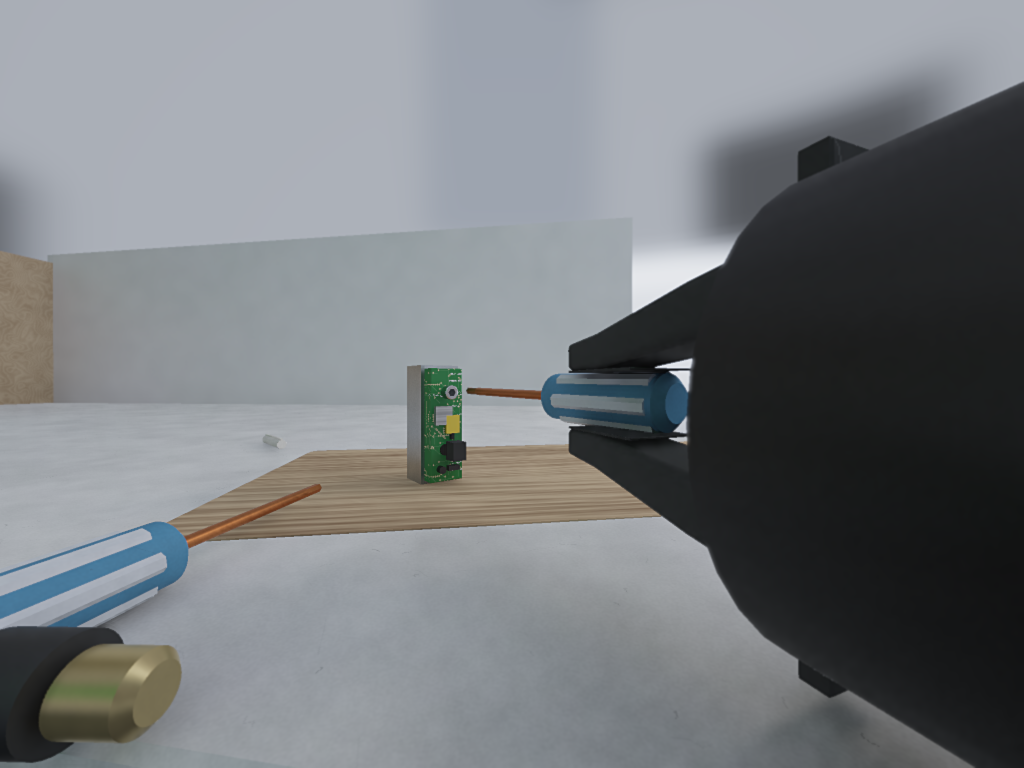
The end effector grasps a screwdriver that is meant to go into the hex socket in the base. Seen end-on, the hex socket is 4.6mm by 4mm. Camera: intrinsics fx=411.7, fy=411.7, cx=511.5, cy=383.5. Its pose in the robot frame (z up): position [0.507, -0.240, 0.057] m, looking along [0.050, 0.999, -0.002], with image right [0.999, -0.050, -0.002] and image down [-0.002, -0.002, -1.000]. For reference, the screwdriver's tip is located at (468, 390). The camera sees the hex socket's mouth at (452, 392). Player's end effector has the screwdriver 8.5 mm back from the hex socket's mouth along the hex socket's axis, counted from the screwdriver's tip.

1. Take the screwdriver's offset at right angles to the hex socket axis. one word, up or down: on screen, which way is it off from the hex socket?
up
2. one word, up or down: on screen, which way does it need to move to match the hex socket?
down
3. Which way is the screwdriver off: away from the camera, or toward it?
away
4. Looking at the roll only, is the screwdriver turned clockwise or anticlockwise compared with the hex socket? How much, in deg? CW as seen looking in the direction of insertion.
Hard to tell from this view: somewhere between 32.0 degrees clockwise and 5.0 degrees anticlockwise. I'd look again from closer, or from another side.
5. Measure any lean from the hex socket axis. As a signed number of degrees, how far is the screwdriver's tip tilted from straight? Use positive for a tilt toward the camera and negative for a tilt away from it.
-1.9°
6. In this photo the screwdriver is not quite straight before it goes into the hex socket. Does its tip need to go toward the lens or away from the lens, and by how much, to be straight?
Toward the lens, 1.9°
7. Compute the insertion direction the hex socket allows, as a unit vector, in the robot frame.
[-0.56, 0.83, 0.00]
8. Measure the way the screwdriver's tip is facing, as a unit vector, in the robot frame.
[-0.53, 0.85, 0.02]
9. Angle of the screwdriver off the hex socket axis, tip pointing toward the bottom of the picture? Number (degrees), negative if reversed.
-1.0
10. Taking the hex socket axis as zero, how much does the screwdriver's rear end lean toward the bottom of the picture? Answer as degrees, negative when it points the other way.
1.0
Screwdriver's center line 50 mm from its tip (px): (523, 394)
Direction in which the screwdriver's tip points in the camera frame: [-0.57, -0.02, 0.82]
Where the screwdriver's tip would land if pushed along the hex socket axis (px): (461, 390)
